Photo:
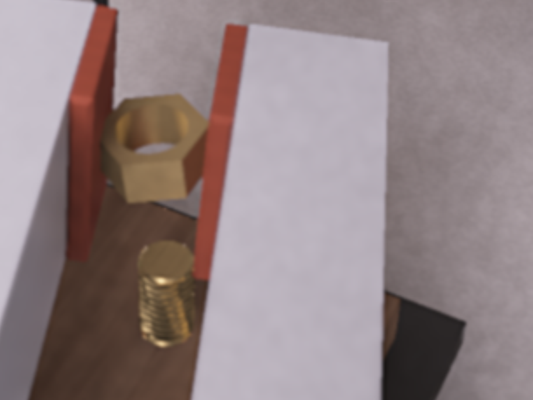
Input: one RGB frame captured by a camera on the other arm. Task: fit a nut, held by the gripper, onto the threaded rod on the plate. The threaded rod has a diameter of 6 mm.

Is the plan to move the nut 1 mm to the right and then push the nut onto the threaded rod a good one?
No. Tilt the nut's top 6° to the right, pivoting on its leading end. Then make that move, and push it straight on.
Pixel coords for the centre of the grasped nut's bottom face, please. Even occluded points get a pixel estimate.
(157, 167)
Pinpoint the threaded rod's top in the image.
(166, 260)
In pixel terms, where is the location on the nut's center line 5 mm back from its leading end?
(151, 129)
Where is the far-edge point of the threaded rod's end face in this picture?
(166, 239)
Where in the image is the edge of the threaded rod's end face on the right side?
(194, 259)
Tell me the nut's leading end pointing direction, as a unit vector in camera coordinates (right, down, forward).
[0.10, 0.79, 0.61]
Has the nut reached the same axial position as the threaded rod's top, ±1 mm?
no
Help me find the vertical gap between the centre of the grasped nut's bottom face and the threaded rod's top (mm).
13
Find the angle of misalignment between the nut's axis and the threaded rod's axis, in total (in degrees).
6
